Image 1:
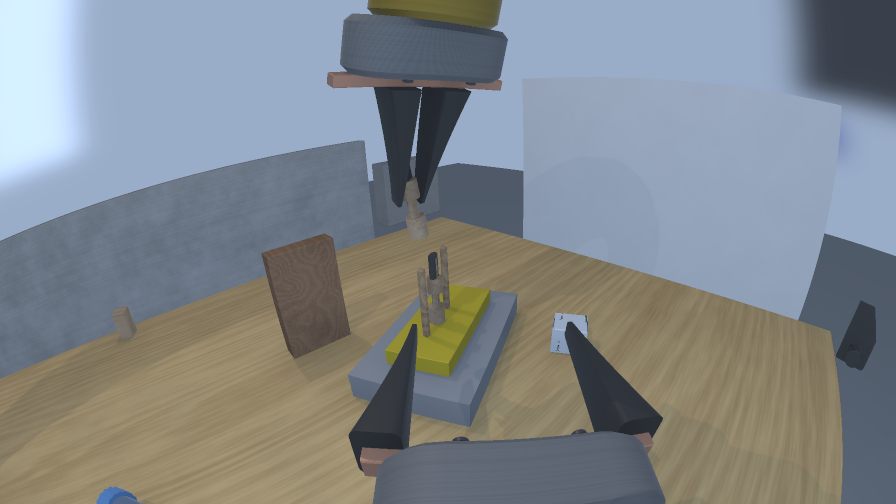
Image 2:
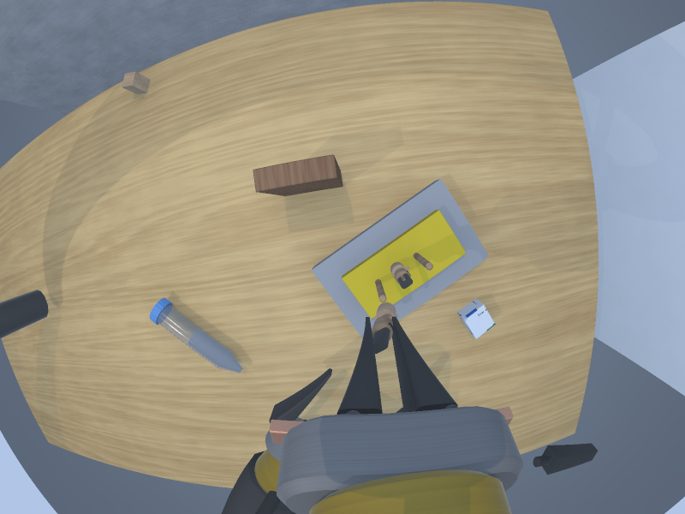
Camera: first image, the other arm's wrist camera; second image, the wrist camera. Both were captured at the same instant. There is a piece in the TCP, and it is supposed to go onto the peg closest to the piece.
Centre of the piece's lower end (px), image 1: (419,236)
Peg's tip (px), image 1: (420,268)
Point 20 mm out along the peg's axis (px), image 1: (418,237)
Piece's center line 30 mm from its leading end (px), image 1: (408,188)
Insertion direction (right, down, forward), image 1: [0.05, 0.93, 0.38]
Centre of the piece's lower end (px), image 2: (386,311)
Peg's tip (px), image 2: (383,299)
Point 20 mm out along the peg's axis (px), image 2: (385,308)
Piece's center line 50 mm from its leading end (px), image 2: (379,346)
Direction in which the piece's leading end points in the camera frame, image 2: [0.20, -0.16, 0.97]
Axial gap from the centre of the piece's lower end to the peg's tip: 21.4 mm
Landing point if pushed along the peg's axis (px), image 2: (383,300)
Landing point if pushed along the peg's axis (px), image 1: (422,269)
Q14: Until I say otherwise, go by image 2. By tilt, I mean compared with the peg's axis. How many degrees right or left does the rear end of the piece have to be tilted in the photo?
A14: 9° right.
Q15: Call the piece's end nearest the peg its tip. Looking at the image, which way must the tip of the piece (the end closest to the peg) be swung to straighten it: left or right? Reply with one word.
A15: left
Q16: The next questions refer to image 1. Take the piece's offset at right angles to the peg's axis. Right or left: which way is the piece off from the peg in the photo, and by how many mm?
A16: Right, 0.9 mm
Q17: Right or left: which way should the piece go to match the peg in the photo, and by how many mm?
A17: Left, 0.9 mm
